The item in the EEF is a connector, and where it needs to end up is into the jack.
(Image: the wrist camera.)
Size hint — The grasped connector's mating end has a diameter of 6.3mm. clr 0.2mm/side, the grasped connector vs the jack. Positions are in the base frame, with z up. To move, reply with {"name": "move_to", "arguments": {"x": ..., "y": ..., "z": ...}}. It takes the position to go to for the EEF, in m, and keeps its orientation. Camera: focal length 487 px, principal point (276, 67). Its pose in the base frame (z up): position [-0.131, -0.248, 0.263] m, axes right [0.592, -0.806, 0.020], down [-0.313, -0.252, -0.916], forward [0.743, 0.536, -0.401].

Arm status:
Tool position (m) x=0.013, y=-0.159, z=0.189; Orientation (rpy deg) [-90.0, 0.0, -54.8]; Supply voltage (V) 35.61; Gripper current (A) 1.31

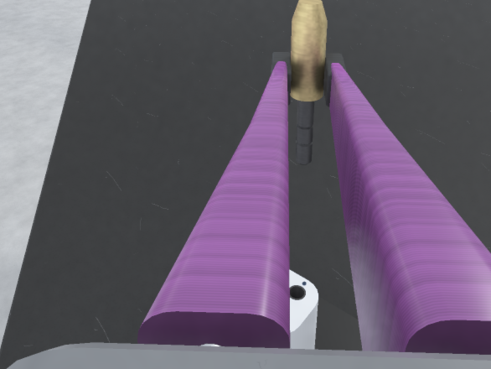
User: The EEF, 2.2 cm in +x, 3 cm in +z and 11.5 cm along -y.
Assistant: {"name": "move_to", "arguments": {"x": 0.035, "y": -0.274, "z": 0.219}}
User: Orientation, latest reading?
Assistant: [-90.0, 0.0, -54.8]
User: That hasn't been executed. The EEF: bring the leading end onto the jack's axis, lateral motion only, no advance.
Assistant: {"name": "move_to", "arguments": {"x": 0.013, "y": -0.159, "z": 0.189}}
